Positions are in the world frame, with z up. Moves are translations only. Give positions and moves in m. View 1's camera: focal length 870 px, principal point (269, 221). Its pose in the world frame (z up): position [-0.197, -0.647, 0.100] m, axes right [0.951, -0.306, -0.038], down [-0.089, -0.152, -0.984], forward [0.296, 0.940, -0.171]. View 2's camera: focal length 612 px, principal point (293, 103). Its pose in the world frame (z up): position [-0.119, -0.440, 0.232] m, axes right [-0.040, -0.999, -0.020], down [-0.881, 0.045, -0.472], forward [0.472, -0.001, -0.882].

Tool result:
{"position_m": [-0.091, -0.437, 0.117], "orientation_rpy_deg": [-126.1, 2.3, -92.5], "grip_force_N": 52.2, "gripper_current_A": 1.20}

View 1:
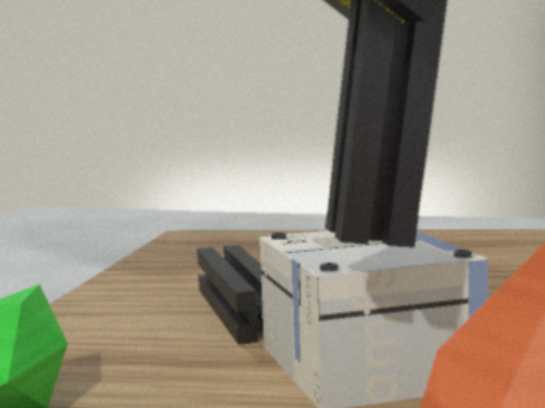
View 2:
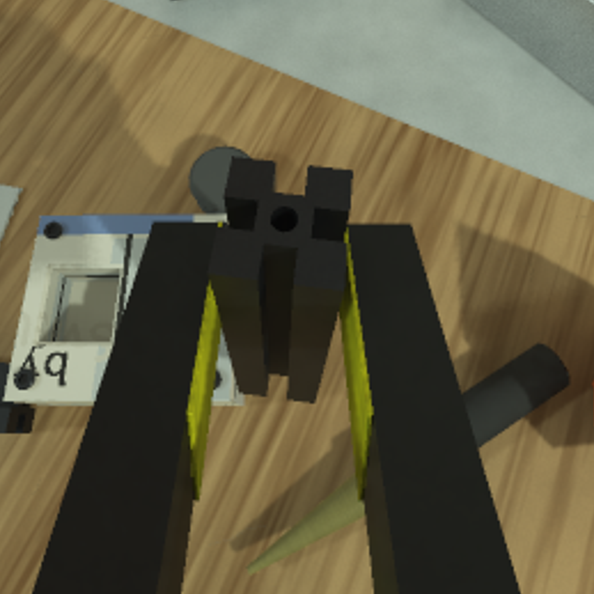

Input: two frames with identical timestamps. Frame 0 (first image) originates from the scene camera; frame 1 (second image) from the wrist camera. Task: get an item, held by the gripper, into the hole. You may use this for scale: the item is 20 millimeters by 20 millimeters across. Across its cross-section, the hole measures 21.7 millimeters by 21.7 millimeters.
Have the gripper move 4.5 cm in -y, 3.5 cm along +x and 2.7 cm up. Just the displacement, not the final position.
[0.035, -0.045, 0.027]
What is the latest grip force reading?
52.2 N
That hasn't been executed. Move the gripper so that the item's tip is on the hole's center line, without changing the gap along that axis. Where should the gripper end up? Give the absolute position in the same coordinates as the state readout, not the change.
[-0.072, -0.376, 0.117]
